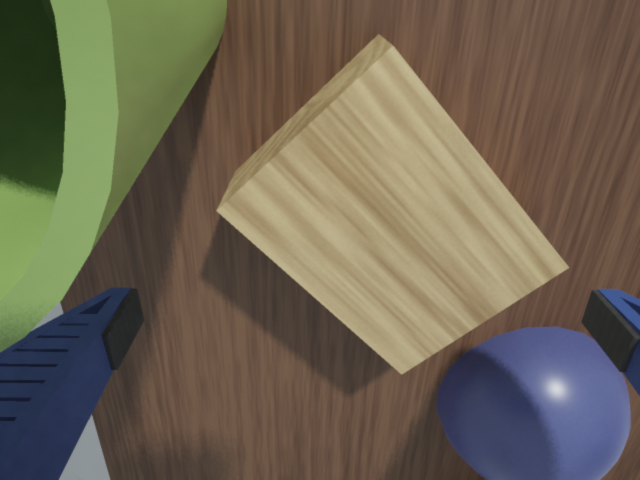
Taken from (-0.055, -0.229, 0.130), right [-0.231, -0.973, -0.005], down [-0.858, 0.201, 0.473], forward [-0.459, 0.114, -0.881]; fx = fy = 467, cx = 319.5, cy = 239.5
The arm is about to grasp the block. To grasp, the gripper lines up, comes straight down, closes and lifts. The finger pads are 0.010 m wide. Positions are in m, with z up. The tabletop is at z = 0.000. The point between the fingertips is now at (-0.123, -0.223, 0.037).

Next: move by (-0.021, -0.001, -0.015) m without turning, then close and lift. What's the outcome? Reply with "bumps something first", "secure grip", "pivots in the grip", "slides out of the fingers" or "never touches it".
slides out of the fingers
